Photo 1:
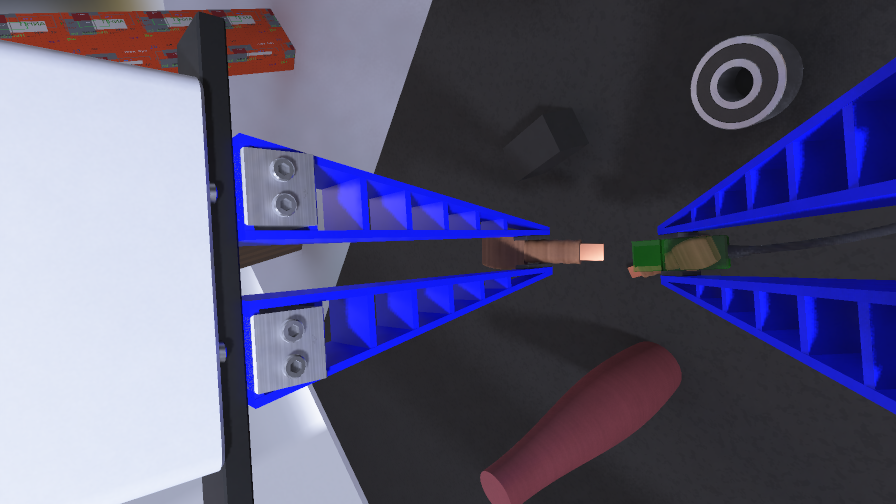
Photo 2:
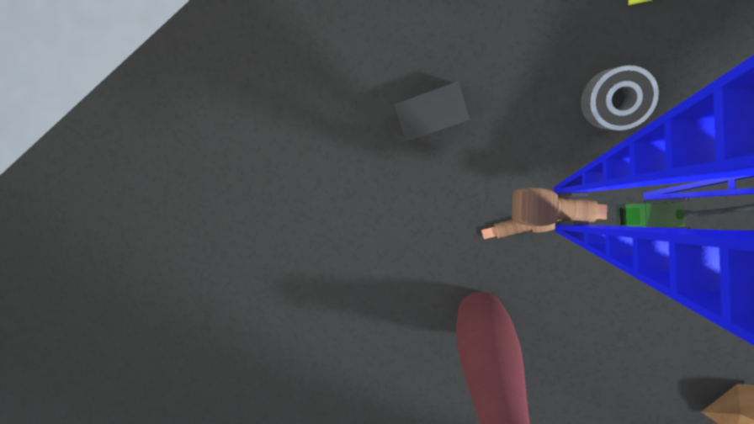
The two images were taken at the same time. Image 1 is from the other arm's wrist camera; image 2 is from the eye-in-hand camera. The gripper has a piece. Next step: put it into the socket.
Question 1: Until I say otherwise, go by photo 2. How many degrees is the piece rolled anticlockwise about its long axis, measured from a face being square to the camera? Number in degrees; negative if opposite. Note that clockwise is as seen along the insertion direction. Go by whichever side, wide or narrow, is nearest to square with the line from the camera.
4
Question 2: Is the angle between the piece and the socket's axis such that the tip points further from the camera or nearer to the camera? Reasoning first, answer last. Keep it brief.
If it were straight, the piece would be seen about 51° from end-on
It's seen about 39° from end-on
Its back end leans 51 - 39 = 12° nearer to the camera, so its tip points further from the camera
Answer: further
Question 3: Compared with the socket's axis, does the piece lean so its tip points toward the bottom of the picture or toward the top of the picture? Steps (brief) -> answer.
Tip at x=605, y=212
30 mm back along its center line: x=554, y=208
If it were straight, that would be at x=543, y=214
The difference has a component of 5.2 px toward the top of the picture
At about 2.33 px/mm, that's 5.2 / 2.33 = 2.2 mm
Its back end leans asin(2.2 / 30) = 4° that way, so its tip points toward the bottom of the picture
Answer: down
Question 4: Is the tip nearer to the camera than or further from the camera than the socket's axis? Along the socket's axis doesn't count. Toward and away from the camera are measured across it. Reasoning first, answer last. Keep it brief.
Photo 2: tip at x=605, y=212, socket at x=621, y=216
Photo 1: tip at x=603, y=252, socket at x=635, y=256
Let g be the gap along the axis, d the offset away from photo 2's camera, and s the offset downward in photo 2
s ≈ -2.3 mm
In photo 2 it looks 5.8 mm out along the axis: 0.76 g + 0.65 d = 5.8
In photo 1 it looks 11.2 mm out along the axis: 0.96 g - 0.29 d = 11.2
Solving: g = 10.6 mm, d = -3.5 mm
Answer: nearer
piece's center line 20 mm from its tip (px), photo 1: x=552, y=251
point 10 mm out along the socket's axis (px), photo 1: x=608, y=257
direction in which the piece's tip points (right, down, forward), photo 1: [0.90, 0.01, -0.44]
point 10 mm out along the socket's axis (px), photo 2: x=601, y=217
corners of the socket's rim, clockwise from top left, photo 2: x=619, y=208, x=622, y=208, x=623, y=224, x=619, y=224
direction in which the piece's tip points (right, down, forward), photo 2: [0.93, 0.05, 0.36]
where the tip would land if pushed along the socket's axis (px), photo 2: x=626, y=211
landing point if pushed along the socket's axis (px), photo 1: x=631, y=250
